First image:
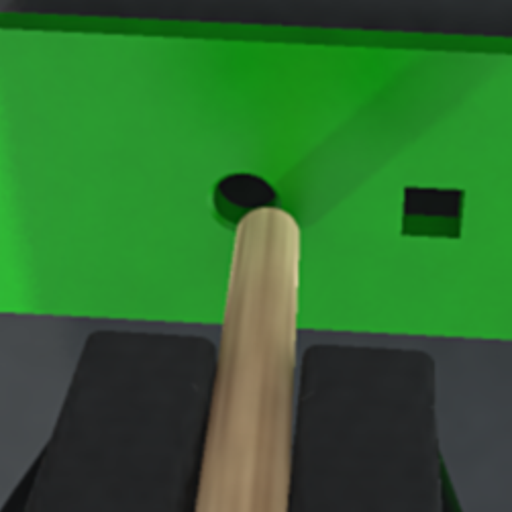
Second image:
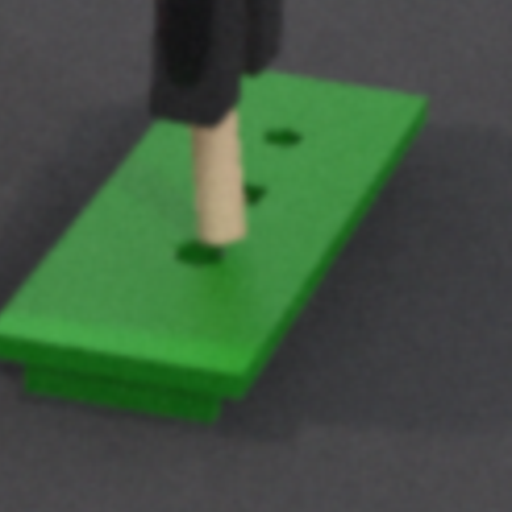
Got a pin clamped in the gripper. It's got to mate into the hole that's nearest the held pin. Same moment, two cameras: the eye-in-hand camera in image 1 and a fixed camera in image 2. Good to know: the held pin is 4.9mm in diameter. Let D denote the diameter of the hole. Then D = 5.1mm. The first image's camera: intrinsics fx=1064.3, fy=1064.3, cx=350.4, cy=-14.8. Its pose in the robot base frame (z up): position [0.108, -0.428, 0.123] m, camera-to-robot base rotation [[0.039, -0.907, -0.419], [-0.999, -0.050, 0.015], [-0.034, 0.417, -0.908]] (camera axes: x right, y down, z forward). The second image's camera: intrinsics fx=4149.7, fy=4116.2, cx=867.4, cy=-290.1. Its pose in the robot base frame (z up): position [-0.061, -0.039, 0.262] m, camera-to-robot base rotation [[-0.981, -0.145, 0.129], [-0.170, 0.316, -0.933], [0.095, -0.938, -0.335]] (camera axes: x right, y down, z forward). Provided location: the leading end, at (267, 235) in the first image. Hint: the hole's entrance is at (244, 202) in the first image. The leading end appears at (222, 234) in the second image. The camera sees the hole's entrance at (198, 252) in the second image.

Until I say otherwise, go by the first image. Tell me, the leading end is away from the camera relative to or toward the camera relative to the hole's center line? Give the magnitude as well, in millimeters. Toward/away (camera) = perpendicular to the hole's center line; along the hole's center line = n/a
away, 1.5 mm
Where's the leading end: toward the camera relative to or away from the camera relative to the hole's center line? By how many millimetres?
away, 1.5 mm
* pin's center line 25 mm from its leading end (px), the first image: (246, 467)
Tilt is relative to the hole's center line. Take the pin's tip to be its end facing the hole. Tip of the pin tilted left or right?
Left
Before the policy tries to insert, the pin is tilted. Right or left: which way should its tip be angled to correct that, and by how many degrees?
Right, 2.0 degrees
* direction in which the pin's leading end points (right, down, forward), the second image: [0.03, 0.96, 0.26]
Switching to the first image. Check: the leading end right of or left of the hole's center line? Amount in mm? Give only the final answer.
right, 2.3 mm
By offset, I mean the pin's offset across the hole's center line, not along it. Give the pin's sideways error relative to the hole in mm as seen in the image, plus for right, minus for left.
+2.3 mm
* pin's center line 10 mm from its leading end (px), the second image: (215, 146)
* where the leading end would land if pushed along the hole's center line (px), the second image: (221, 247)
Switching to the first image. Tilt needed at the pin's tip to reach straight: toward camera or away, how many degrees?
Toward, 8.3°
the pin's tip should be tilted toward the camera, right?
yes
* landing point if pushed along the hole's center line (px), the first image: (269, 223)
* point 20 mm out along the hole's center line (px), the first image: (203, 398)
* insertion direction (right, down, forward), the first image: [0.03, -0.42, 0.91]
